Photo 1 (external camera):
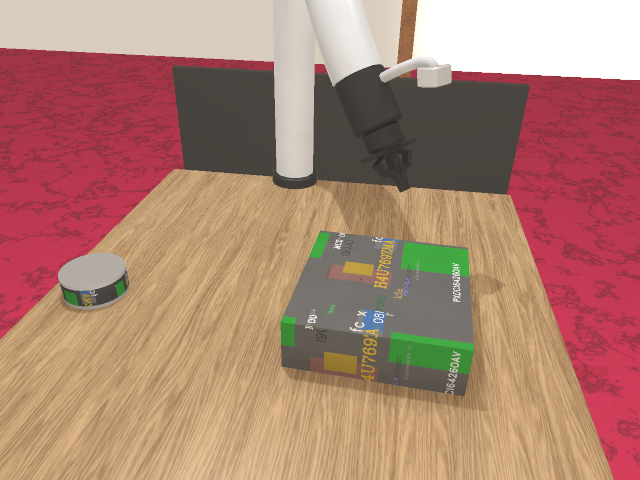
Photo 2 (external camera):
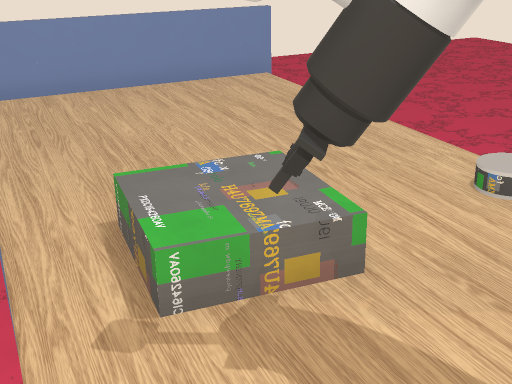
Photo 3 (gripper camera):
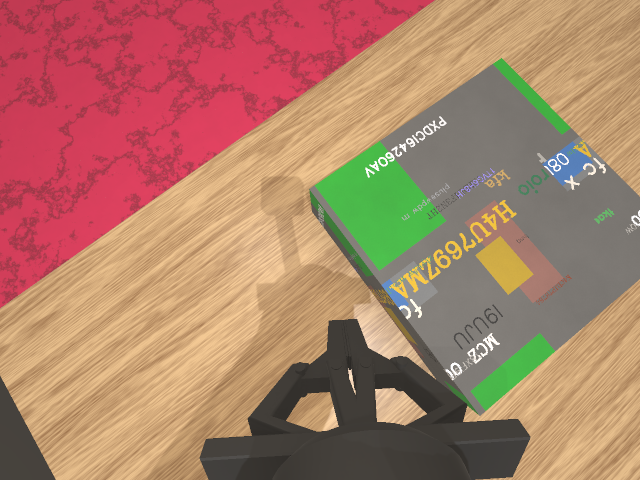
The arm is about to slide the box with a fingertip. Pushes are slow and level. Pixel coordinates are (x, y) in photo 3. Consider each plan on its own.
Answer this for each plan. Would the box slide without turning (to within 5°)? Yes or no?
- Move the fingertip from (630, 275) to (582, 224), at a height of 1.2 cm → No
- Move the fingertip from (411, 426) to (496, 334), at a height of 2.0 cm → No
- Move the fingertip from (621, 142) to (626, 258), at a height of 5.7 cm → No
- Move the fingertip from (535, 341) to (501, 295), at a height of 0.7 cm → Yes
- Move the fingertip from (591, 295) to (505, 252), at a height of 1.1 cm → Yes
